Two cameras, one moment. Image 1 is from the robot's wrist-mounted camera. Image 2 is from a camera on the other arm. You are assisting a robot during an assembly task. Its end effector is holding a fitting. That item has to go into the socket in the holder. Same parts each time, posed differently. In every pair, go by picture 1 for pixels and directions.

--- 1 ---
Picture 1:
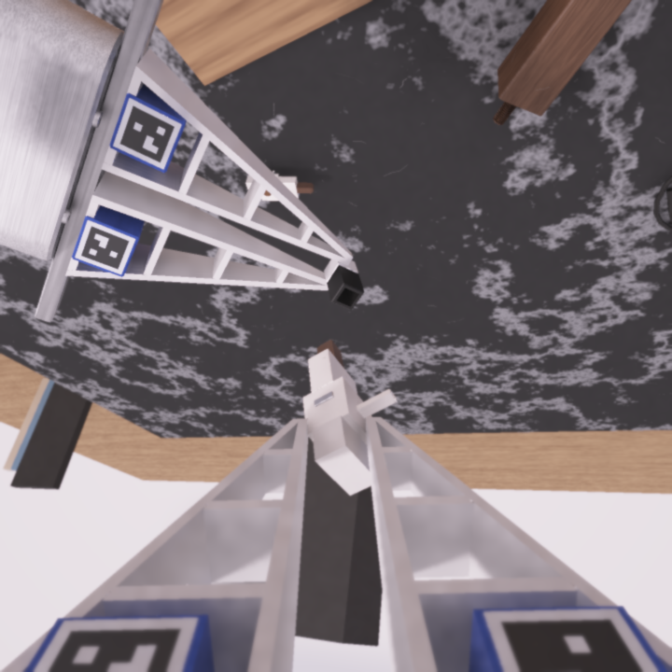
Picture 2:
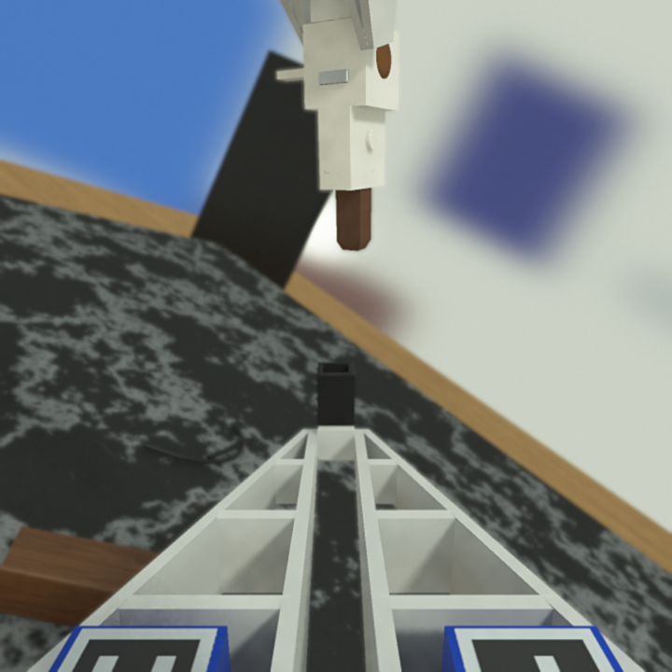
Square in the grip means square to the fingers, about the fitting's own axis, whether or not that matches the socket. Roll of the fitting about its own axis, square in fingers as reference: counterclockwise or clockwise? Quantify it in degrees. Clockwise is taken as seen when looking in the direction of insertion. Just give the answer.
Counterclockwise, 30.4 degrees

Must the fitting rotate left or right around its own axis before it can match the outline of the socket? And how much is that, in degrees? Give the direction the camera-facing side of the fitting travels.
Left, 28.0 degrees

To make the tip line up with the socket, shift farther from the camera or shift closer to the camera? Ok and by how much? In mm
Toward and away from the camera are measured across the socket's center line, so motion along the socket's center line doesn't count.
Farther, 4.2 mm
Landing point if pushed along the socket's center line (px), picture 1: (318,294)

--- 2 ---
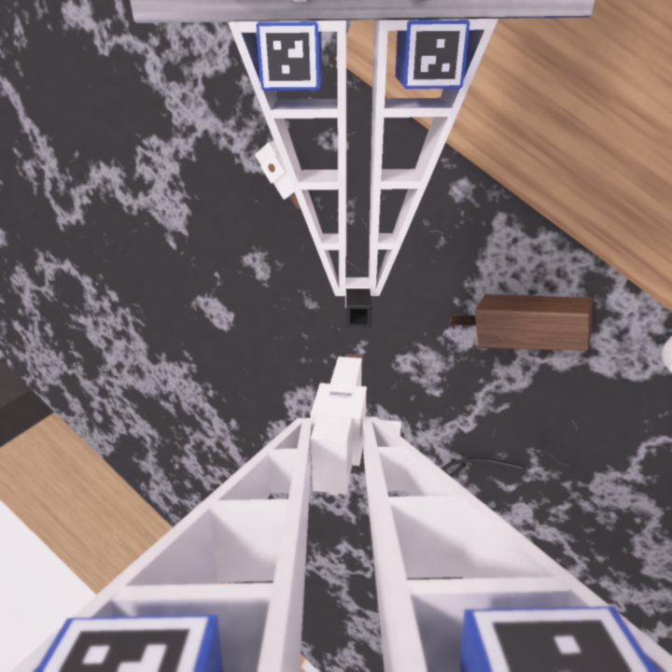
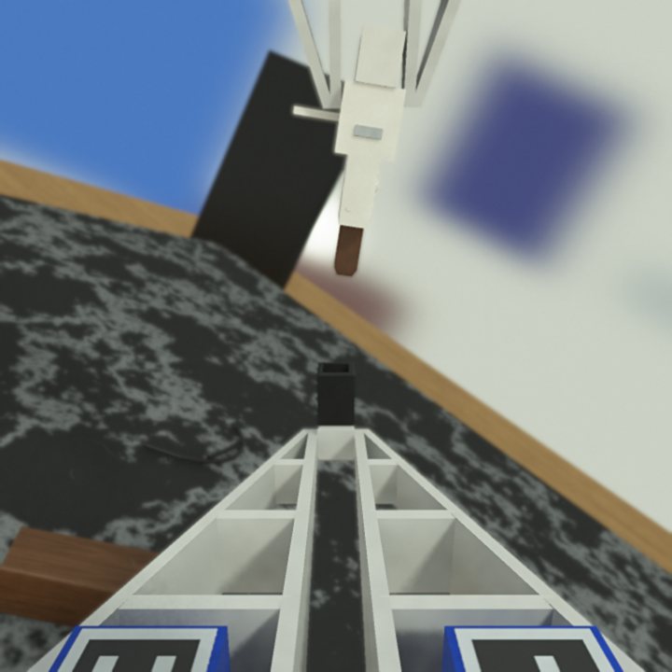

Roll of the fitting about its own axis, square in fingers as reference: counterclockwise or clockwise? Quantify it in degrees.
Clockwise, 0.4 degrees

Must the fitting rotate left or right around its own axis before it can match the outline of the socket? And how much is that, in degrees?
Right, 0.4 degrees

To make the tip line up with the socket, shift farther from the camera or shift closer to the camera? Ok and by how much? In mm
Closer, 2.8 mm
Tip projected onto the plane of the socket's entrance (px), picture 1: (353,323)

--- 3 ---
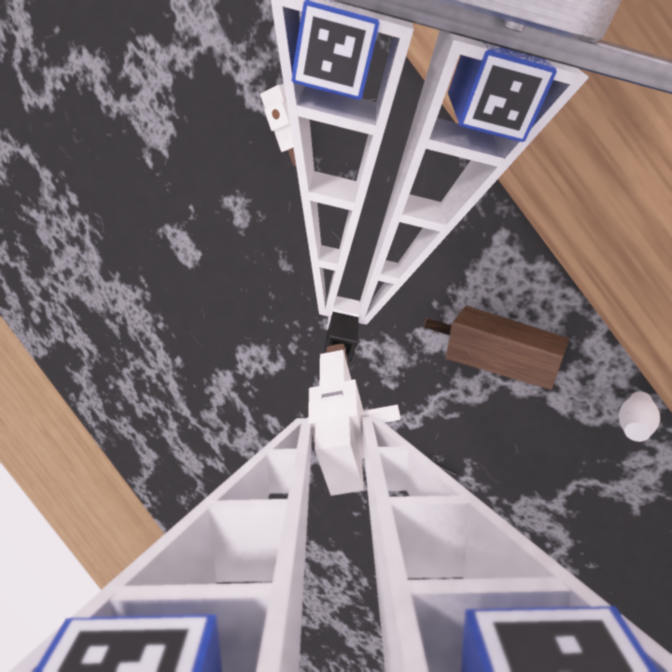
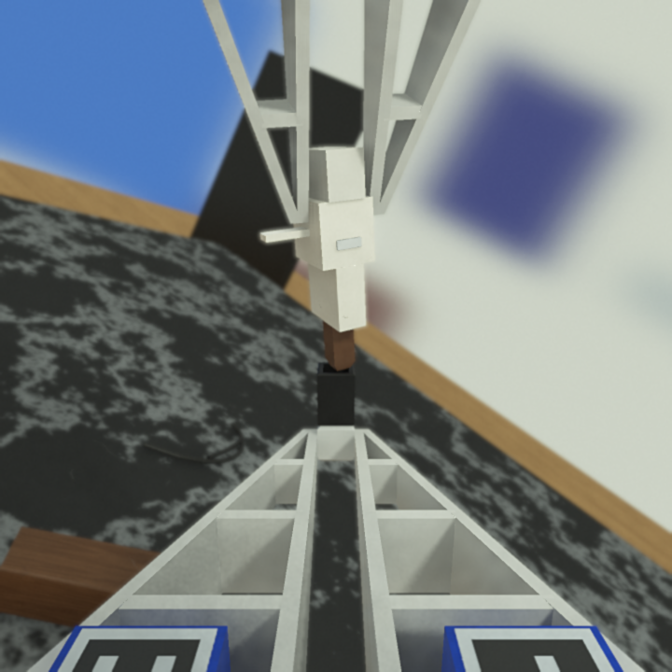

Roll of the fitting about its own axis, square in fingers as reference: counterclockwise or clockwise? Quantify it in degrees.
Counterclockwise, 12.0 degrees

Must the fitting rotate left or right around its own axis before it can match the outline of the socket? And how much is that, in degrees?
Right, 25.7 degrees

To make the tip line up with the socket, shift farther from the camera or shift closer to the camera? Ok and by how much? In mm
Farther, 0.4 mm
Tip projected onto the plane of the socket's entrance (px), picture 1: (337,348)

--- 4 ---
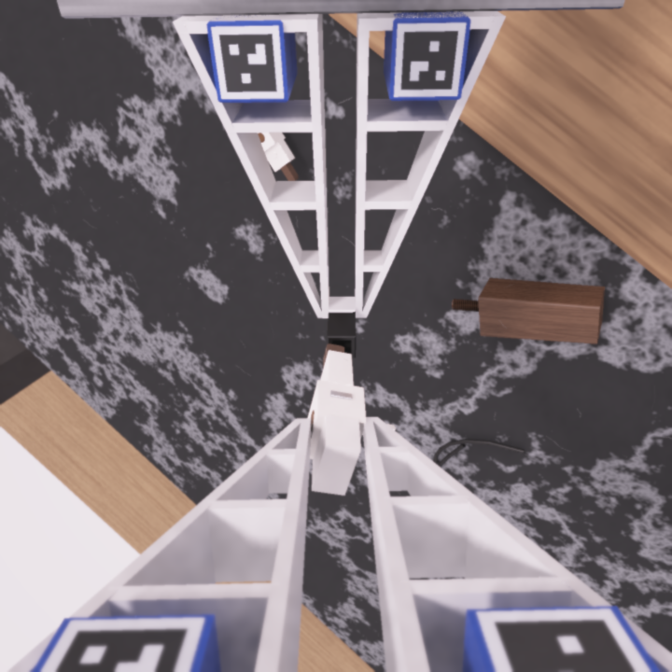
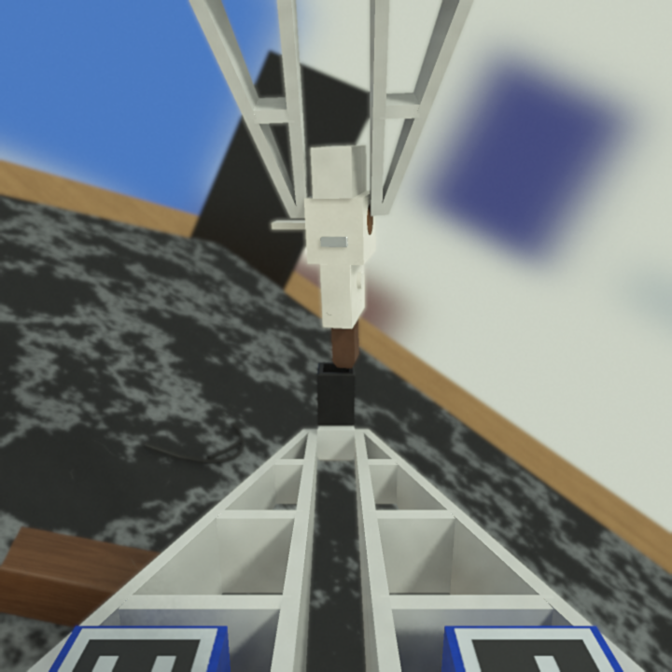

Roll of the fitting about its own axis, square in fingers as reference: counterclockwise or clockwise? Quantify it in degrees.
Clockwise, 13.8 degrees

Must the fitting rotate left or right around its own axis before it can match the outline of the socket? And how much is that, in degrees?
Left, 13.8 degrees

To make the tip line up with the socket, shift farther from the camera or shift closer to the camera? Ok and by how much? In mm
Closer, 0.1 mm
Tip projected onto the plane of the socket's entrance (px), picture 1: (333,347)
